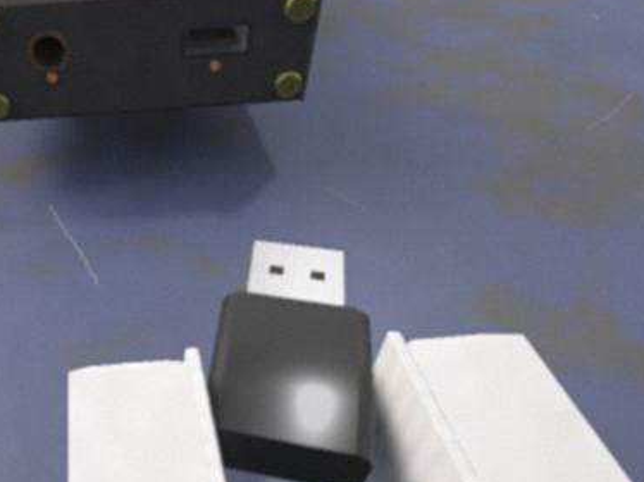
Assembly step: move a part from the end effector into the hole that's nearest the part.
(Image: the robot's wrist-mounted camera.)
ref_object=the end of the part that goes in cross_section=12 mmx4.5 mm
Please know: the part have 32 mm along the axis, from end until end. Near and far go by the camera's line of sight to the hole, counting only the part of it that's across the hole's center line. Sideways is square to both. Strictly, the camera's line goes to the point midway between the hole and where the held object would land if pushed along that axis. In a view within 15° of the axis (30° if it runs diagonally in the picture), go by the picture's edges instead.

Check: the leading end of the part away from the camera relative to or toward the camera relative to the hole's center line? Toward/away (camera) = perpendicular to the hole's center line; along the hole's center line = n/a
away
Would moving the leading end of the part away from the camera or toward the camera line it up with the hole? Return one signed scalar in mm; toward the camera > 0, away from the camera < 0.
+5.1
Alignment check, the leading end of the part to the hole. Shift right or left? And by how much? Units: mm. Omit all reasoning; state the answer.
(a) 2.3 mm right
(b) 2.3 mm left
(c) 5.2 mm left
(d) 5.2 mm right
a
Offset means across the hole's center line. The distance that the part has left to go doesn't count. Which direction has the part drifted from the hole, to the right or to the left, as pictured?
It has drifted to the left.
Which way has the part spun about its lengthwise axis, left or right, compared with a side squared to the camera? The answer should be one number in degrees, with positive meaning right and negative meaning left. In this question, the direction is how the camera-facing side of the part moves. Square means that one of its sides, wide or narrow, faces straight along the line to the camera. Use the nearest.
+6
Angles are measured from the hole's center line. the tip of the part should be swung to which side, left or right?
left
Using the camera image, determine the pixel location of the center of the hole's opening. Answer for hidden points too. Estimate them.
(216, 40)
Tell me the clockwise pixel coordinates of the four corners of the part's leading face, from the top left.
(254, 239), (344, 250), (337, 274), (251, 263)
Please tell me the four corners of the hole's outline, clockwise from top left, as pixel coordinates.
(187, 29), (248, 25), (245, 50), (186, 54)
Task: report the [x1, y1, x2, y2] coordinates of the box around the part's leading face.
[251, 239, 344, 274]
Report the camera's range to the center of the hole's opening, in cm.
13.3 cm
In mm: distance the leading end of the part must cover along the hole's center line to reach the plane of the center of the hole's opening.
62.4 mm
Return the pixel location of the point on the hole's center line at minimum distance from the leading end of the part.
(301, 226)
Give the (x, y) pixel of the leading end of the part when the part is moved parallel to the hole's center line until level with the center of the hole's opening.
(215, 66)
